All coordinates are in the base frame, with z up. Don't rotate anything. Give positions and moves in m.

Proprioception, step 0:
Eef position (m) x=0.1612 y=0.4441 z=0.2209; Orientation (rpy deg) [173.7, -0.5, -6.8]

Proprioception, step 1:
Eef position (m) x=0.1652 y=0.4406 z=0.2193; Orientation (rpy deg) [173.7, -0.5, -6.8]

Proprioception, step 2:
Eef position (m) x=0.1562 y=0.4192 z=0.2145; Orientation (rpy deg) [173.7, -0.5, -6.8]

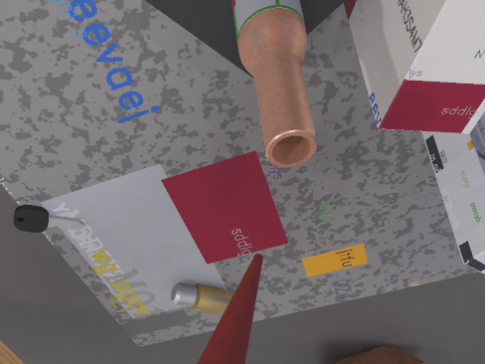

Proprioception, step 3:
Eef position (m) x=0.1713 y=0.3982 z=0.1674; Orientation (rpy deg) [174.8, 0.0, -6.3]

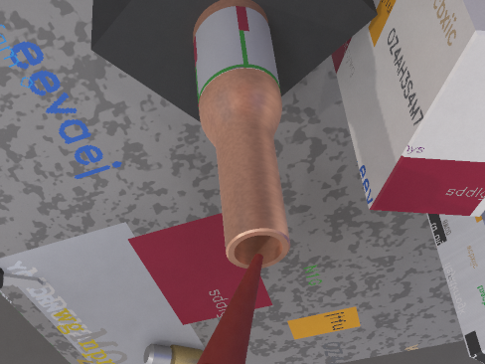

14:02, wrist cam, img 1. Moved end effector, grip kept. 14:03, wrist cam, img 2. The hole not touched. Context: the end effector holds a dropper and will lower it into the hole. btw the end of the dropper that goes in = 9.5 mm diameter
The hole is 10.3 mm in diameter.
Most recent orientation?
[174.8, 0.0, -6.3]

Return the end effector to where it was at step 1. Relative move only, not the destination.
x=-0.0061 y=0.0424 z=0.0519

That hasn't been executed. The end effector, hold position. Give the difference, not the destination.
x=0.0000 y=0.0000 z=0.0000
